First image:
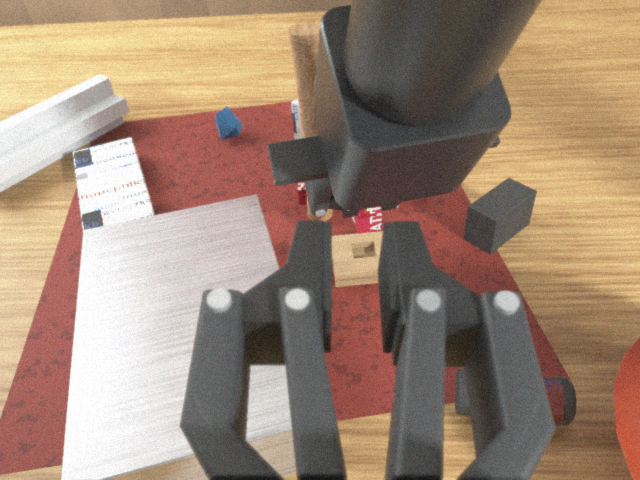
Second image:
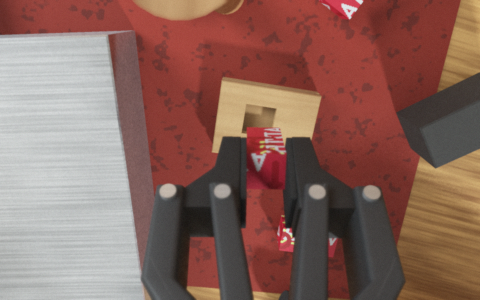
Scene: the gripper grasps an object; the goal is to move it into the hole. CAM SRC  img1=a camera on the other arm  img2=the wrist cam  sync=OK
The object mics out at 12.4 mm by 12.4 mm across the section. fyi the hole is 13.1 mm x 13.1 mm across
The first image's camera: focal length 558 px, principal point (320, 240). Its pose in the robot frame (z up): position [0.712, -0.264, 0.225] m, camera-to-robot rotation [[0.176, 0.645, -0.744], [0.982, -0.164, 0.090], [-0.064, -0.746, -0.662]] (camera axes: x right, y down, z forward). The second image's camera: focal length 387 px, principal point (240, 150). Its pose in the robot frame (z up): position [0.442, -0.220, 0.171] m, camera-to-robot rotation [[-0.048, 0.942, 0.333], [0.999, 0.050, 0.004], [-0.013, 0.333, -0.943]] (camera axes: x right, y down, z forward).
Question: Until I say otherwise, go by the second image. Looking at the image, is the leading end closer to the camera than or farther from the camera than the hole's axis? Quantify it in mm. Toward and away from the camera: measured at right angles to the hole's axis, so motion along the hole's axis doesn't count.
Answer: farther, 3.1 mm

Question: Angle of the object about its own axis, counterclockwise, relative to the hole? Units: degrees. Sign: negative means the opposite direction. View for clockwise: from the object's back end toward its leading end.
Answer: 9

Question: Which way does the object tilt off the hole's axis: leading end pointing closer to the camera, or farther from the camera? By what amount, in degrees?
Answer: closer, 2 deg

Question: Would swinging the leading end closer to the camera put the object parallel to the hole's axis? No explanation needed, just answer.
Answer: no
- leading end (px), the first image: (366, 224)
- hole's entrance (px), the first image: (363, 249)
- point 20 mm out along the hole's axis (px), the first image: (363, 222)
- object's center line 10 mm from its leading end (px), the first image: (366, 210)
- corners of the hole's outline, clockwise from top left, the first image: (351, 243), (373, 240), (377, 256), (353, 258)
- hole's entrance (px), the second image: (258, 120)
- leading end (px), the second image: (262, 142)
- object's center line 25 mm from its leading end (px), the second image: (265, 170)
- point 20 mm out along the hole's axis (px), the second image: (260, 134)
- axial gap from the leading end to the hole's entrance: 20.8 mm
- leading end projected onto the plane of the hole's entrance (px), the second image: (260, 127)
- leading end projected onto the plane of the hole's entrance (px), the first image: (366, 252)
